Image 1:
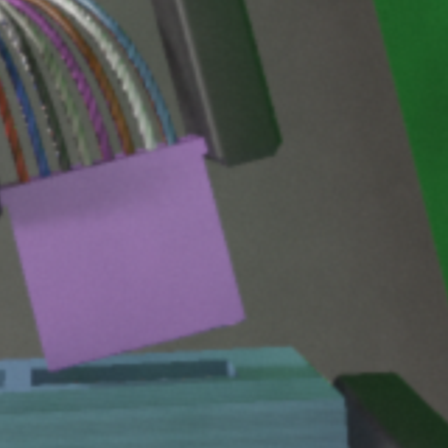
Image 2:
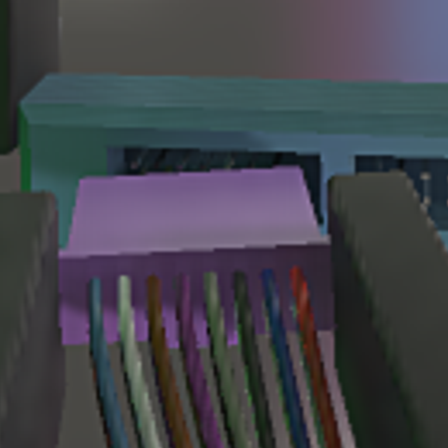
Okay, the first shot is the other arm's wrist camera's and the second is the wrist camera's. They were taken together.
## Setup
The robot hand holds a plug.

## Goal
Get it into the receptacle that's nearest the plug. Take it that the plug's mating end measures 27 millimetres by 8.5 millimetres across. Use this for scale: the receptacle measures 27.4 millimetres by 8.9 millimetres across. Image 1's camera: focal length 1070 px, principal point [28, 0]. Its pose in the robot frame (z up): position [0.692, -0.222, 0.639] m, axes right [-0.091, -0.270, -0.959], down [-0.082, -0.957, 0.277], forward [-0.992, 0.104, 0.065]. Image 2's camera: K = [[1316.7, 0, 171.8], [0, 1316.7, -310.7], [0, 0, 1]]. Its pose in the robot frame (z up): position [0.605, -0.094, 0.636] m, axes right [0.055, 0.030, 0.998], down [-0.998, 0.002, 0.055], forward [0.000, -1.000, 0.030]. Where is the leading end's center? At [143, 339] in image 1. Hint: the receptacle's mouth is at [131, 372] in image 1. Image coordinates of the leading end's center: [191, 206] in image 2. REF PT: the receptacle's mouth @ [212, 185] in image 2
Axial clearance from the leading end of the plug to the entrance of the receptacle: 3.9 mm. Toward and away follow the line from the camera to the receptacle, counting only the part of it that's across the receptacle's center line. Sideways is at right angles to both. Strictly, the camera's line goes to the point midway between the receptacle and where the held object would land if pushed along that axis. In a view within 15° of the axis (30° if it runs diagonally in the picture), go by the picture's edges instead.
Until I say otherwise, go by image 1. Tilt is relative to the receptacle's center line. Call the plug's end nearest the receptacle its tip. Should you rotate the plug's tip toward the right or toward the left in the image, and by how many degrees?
Toward the left, 11°
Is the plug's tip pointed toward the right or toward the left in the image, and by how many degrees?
Toward the right, 11°
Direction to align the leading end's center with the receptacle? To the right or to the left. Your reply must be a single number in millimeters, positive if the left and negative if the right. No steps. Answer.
1.9
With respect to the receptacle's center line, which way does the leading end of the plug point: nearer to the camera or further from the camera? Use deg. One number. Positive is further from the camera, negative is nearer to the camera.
1
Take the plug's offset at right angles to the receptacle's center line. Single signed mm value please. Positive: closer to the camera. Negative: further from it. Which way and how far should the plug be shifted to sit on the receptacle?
1.5
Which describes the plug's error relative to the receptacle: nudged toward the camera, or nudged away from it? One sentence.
It's nudged away from the camera.
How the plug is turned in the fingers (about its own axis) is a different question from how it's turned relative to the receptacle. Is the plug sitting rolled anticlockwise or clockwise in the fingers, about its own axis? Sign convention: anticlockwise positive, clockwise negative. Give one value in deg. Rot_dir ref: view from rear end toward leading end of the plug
0
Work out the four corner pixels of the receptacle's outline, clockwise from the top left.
[30, 368], [227, 359], [239, 376], [30, 386]
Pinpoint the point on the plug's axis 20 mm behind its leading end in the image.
[106, 195]
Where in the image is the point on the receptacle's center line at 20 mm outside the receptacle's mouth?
[123, 221]
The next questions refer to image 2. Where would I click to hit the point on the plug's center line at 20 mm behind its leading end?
[195, 274]
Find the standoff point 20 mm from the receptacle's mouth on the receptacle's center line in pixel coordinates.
[183, 249]
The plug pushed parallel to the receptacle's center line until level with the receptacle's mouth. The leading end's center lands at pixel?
[197, 194]
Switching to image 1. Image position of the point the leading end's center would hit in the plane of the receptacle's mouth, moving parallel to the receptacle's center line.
[145, 369]
